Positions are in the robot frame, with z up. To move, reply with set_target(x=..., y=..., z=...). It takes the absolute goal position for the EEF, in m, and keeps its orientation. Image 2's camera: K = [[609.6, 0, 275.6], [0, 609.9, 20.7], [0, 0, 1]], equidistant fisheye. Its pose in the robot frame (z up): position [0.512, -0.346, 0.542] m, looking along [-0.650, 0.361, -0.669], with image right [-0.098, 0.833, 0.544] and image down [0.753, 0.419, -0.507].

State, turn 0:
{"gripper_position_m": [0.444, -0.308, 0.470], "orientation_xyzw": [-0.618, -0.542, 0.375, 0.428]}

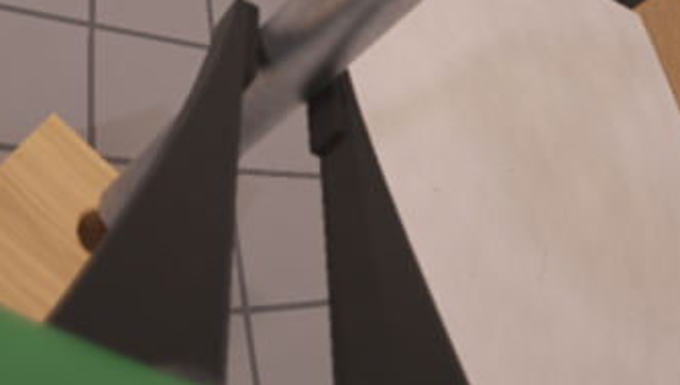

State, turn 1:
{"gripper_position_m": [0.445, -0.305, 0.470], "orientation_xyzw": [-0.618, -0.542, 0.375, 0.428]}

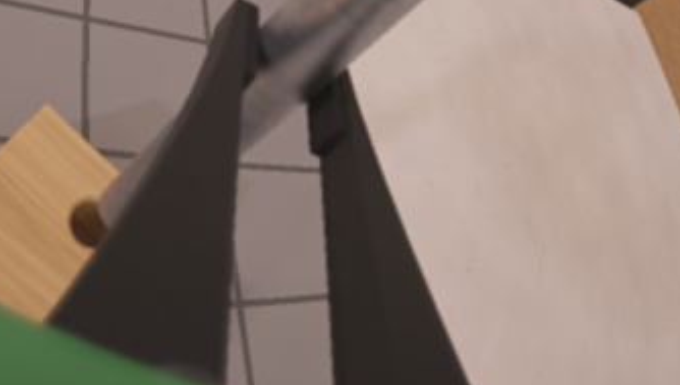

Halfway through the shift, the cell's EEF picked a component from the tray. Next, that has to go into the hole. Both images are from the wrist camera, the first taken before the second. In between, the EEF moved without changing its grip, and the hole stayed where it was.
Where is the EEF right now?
[0.445, -0.305, 0.470]
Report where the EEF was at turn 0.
[0.444, -0.308, 0.470]
